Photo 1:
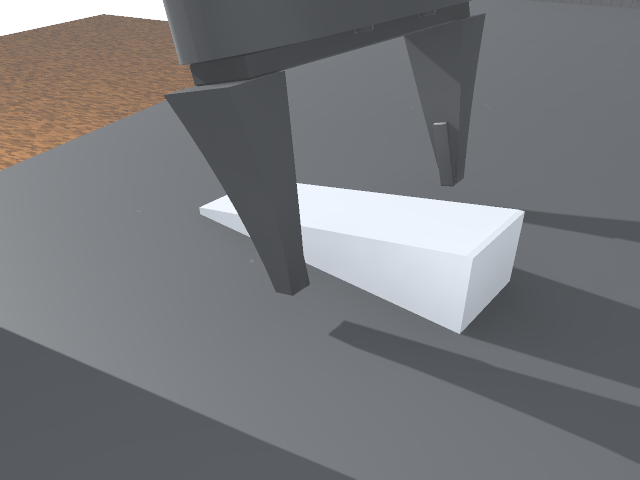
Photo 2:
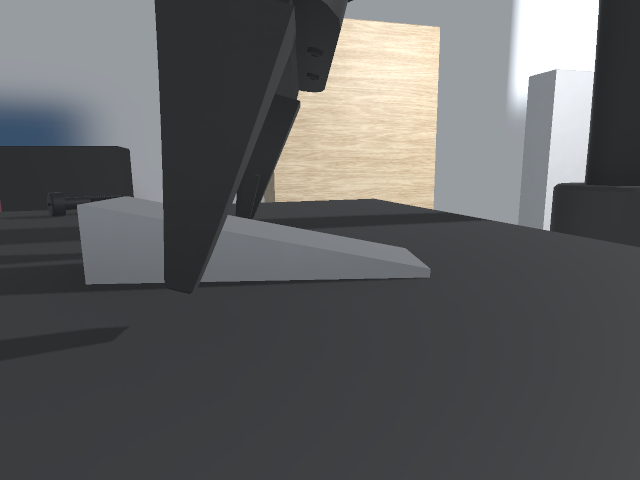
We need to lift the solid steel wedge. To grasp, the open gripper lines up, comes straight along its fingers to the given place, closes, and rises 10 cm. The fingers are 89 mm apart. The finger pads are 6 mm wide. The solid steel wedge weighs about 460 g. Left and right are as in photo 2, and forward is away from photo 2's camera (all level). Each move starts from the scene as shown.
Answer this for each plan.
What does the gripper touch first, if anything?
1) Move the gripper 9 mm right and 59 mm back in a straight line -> The solid steel wedge
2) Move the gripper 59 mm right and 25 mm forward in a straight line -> Nothing
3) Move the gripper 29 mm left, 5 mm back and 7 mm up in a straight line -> Nothing
